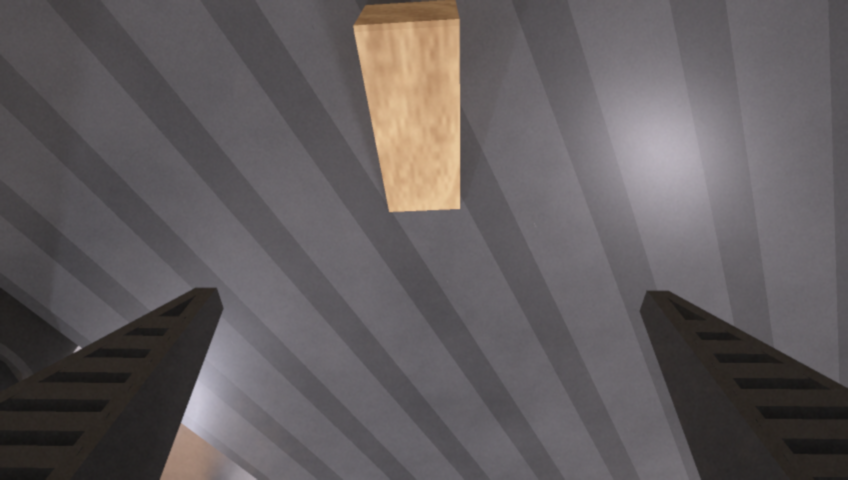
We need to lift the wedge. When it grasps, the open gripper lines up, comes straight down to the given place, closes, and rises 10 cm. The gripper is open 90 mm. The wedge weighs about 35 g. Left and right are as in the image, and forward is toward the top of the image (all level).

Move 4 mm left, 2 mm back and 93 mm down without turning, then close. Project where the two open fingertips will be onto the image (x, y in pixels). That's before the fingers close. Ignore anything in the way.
[299, 131] and [542, 132]

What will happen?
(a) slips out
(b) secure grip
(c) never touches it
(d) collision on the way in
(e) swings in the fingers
c

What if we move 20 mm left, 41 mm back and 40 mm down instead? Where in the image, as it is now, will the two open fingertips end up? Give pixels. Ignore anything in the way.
[232, 307] and [505, 309]

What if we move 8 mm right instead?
[259, 298] and [683, 301]

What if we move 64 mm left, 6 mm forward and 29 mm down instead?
[6, 201] and [355, 202]

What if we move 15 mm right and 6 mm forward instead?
[284, 277] and [723, 280]
